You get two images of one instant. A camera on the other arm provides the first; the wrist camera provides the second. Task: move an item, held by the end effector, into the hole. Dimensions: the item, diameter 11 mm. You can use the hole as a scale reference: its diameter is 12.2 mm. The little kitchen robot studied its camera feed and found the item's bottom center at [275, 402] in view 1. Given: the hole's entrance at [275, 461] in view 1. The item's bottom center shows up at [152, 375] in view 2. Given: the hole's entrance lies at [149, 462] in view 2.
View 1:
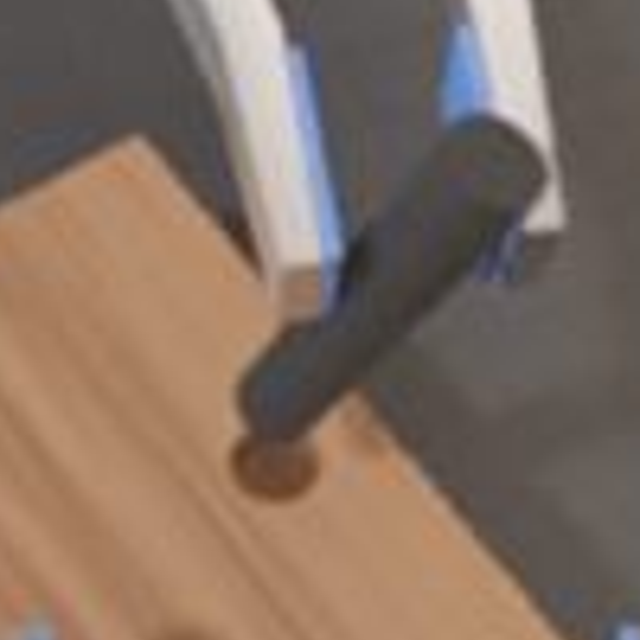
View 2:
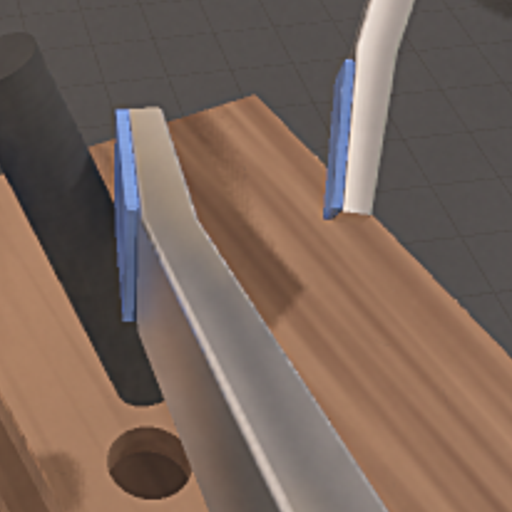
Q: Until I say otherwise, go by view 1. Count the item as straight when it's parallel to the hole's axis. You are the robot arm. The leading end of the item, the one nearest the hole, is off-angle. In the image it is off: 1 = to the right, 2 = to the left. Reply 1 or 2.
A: 2
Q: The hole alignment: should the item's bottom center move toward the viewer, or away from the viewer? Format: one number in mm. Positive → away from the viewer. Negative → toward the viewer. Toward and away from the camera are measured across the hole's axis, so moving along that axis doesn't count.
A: 0.9
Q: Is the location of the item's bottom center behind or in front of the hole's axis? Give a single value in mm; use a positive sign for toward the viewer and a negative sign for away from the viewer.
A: 0.9
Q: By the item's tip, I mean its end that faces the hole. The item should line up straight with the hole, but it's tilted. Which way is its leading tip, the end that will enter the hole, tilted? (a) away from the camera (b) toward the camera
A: a
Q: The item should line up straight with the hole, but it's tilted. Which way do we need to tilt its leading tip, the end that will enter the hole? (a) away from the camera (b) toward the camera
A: b
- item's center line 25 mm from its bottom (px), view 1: [364, 306]
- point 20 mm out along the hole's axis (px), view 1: [273, 384]
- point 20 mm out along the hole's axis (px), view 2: [154, 366]
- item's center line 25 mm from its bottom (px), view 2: [84, 238]
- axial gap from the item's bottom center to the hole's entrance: 17.2 mm
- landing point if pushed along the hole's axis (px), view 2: [148, 456]
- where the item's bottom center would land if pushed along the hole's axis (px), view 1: [277, 468]
